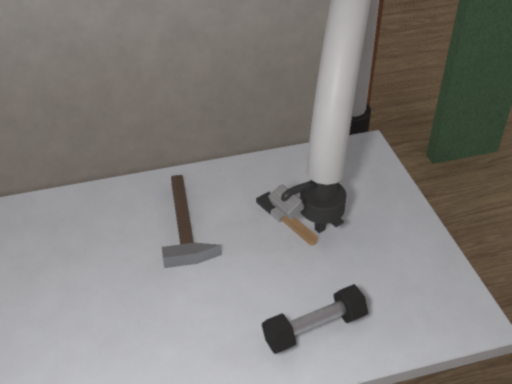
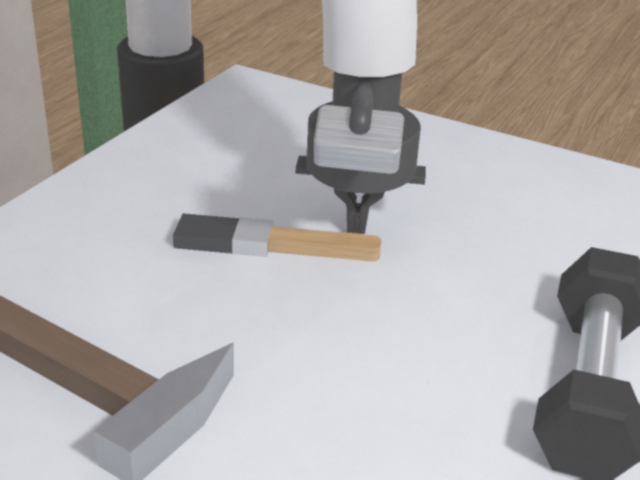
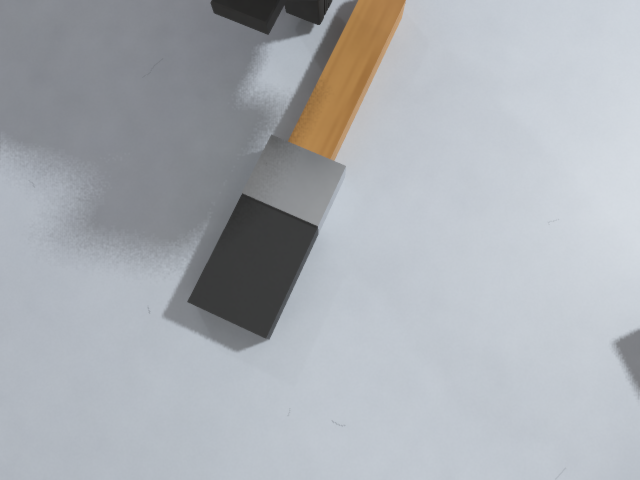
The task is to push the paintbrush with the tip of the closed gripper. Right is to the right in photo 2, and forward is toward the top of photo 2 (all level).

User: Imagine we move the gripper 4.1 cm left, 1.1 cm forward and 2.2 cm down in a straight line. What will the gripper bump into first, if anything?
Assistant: The table
